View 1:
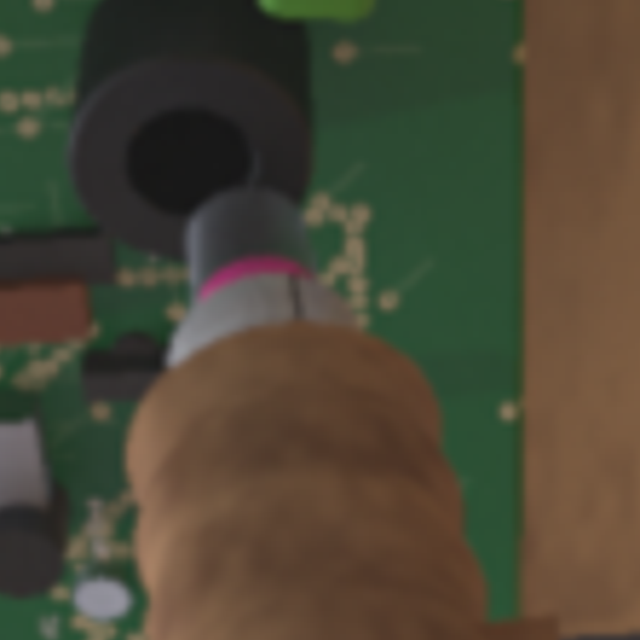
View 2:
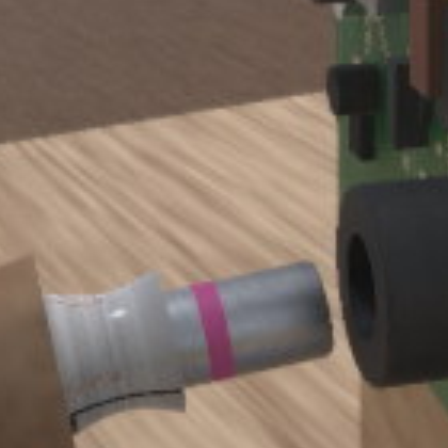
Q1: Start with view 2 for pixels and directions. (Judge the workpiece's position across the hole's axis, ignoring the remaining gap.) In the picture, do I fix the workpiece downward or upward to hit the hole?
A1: Fix it upward in the picture.
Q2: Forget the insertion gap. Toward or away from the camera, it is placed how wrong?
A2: Too far away from the camera
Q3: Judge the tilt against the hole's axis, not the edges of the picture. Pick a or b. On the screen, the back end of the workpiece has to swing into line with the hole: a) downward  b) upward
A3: b
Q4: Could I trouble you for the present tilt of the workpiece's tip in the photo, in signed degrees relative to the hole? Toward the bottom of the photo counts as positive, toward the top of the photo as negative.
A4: -6°
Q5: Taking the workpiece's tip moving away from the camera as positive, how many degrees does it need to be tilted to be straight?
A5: 2°
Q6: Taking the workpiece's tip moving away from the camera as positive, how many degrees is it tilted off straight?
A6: -2°
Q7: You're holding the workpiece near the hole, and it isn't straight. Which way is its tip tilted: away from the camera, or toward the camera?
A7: toward
